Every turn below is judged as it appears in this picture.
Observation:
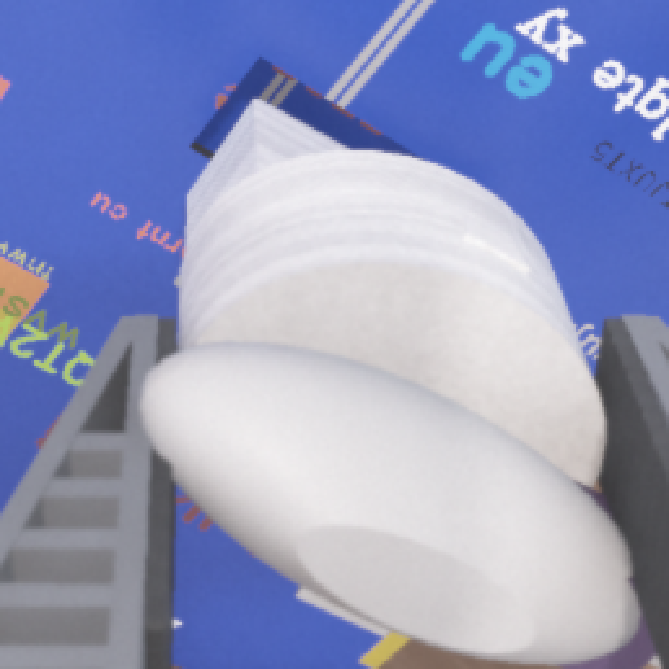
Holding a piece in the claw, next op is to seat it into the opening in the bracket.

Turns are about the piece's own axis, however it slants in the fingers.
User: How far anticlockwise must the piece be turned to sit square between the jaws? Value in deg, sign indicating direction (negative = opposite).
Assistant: +31
